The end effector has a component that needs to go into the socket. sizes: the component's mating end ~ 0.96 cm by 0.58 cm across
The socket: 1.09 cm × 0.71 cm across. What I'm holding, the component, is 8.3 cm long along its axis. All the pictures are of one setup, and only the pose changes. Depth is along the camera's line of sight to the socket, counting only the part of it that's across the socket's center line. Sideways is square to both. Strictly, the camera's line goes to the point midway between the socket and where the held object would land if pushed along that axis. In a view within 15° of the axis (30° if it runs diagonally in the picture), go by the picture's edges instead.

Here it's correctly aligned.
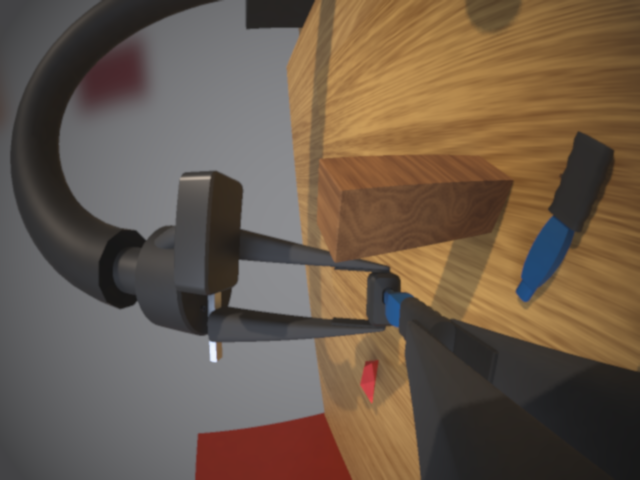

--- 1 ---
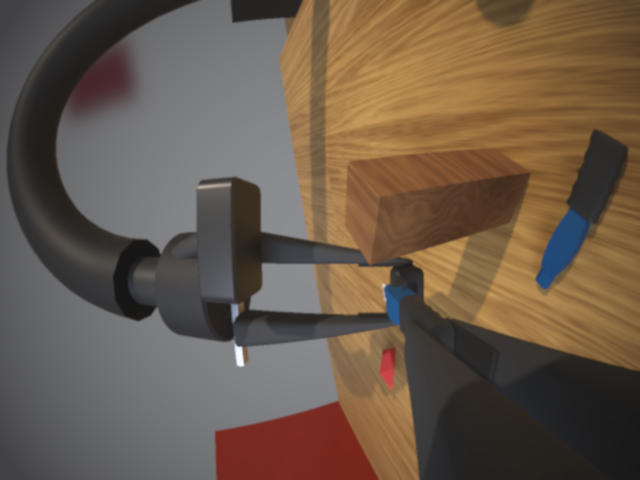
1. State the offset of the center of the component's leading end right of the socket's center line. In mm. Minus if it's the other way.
-16.3

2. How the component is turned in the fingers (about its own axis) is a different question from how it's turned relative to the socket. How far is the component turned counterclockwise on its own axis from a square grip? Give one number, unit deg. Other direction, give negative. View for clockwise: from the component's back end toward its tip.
6
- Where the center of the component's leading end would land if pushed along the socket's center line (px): (387, 290)

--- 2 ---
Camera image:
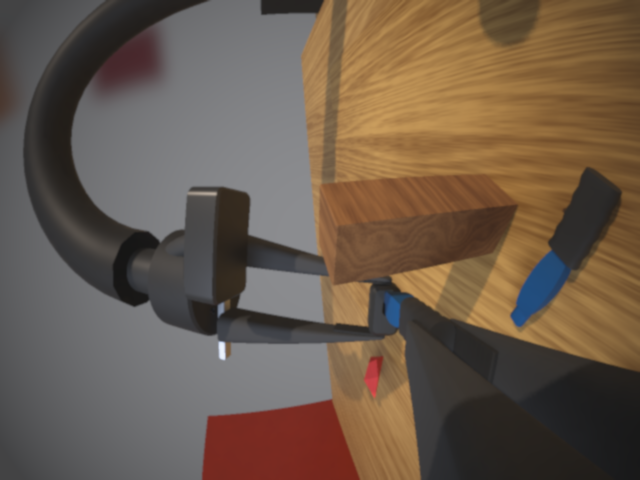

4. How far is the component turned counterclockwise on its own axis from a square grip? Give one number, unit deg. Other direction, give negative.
0
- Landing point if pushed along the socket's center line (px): (387, 294)

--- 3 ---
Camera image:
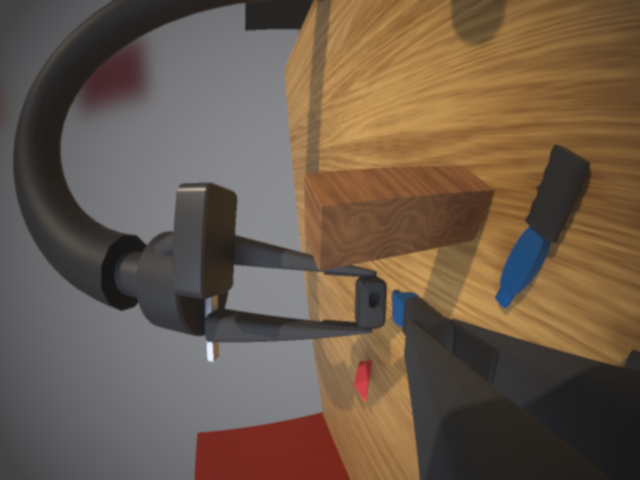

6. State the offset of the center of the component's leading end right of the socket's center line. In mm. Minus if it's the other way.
11.4

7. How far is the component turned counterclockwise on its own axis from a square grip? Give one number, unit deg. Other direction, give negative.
0
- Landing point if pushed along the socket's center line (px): (391, 293)

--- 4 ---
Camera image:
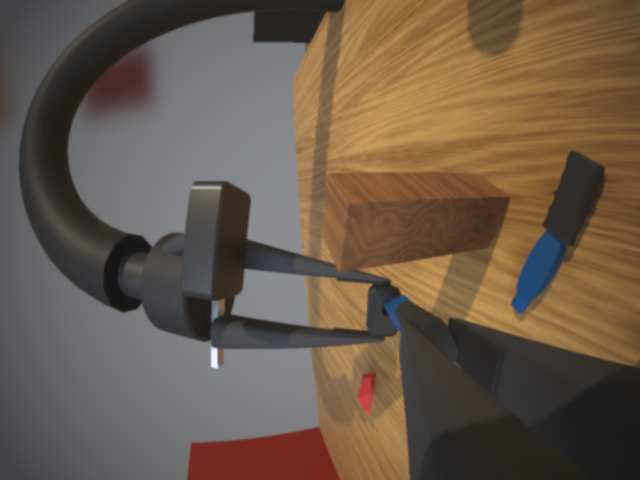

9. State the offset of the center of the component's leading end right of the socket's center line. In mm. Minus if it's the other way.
-0.2

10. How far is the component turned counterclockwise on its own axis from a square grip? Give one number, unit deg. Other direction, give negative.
30
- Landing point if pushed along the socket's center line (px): (387, 301)

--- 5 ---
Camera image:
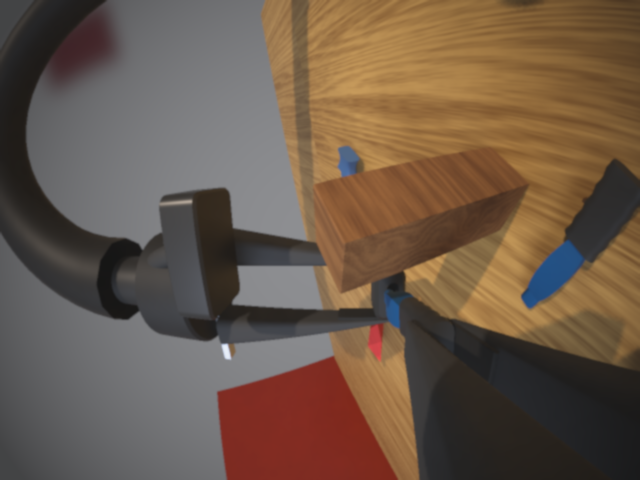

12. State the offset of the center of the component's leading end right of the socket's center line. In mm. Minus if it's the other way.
-3.8

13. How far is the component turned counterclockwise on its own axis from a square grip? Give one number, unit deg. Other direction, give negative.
5
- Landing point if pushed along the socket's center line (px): (388, 295)

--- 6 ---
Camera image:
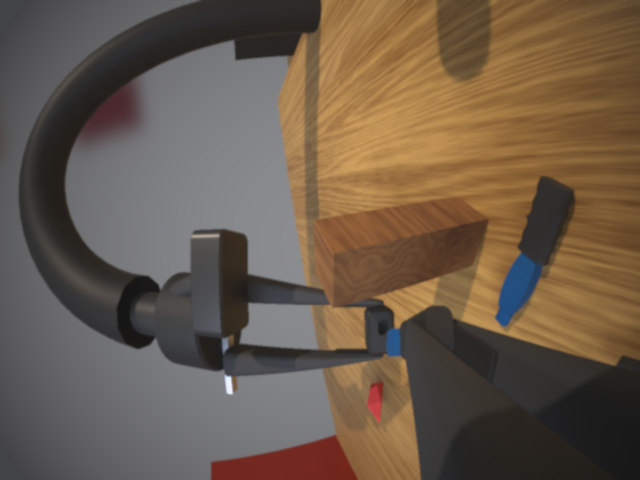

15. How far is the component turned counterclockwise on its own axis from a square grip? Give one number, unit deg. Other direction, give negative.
0
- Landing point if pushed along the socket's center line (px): (383, 335)

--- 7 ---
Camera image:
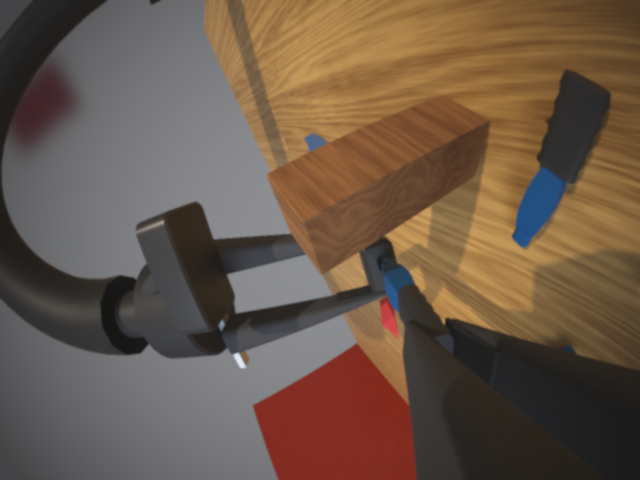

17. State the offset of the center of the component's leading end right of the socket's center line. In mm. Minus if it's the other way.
0.5

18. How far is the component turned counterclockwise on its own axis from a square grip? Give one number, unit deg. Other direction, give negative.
12
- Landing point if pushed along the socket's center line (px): (384, 263)
